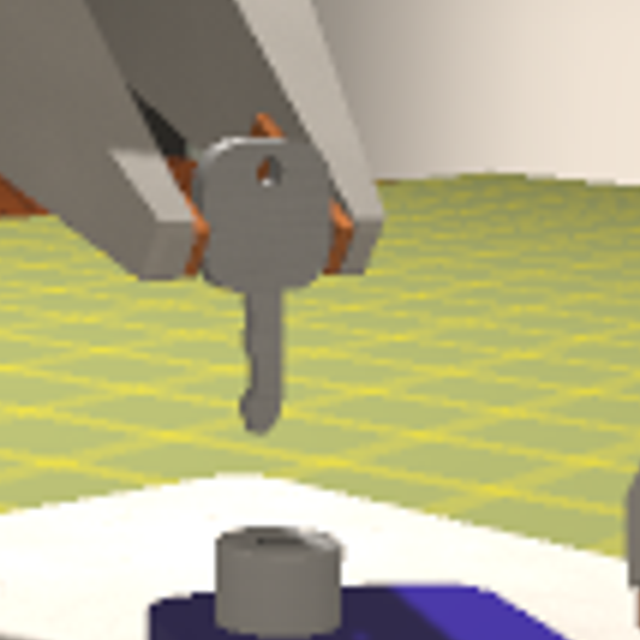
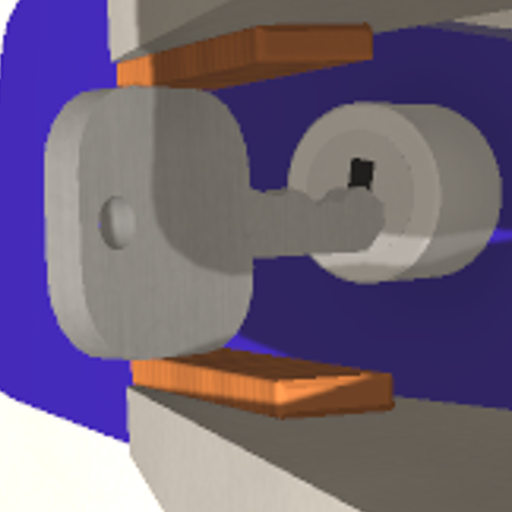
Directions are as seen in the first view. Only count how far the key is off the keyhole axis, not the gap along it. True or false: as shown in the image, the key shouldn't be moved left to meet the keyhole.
True

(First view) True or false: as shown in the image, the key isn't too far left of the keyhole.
False

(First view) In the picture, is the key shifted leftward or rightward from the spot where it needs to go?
It's shifted leftward.

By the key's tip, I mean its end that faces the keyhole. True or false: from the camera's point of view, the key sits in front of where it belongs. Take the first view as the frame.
False

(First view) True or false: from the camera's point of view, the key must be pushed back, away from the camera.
False

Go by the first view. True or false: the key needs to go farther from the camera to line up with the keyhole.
False
